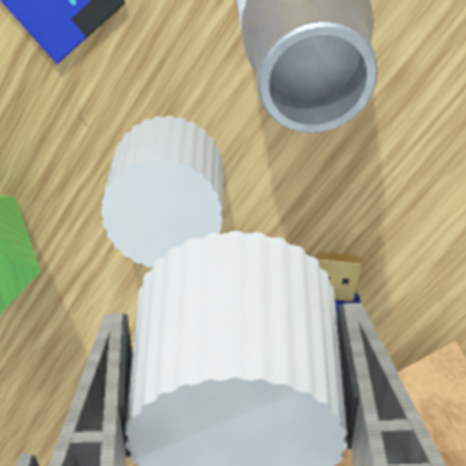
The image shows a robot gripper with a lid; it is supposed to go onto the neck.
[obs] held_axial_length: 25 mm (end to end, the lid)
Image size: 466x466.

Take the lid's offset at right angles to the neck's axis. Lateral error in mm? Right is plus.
-17.9 mm
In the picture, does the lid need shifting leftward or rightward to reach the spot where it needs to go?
It needs shifting rightward.
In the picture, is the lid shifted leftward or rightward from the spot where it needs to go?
It's shifted leftward.
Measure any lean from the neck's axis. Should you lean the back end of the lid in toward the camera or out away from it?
toward
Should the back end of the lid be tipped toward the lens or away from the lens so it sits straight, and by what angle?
Toward the lens, 3°
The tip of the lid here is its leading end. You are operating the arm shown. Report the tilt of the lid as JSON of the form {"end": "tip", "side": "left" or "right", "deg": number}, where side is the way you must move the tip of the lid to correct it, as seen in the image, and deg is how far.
{"end": "tip", "side": "left", "deg": 3}
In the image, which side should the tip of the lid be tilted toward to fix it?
Left
